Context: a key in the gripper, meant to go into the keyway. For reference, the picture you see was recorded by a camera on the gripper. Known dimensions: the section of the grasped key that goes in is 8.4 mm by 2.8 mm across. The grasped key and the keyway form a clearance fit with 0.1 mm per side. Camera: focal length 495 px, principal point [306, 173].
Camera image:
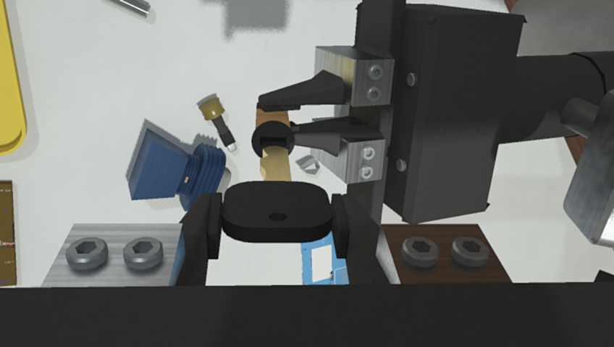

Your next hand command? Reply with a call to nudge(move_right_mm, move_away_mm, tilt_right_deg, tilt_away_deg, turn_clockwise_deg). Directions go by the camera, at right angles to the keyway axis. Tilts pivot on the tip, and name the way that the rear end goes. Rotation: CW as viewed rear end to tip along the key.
nudge(0.0, 0.0, 0, 0, 0)

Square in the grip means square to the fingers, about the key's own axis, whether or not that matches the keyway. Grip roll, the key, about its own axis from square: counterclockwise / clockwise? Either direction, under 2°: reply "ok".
ok

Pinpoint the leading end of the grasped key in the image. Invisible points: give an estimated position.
[273, 150]

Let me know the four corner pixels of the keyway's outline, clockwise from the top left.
[260, 136], [286, 137], [286, 146], [259, 145]

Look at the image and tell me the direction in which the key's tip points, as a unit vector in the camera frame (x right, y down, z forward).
[-0.08, -0.38, 0.92]

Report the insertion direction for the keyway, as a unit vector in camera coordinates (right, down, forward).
[-0.08, -0.38, 0.92]

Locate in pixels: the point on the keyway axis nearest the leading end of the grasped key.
[273, 150]

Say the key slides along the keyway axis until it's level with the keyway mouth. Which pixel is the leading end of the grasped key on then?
[273, 141]

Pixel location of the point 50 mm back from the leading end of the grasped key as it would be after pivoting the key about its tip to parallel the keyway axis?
[277, 225]

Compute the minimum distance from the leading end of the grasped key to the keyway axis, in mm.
0 mm
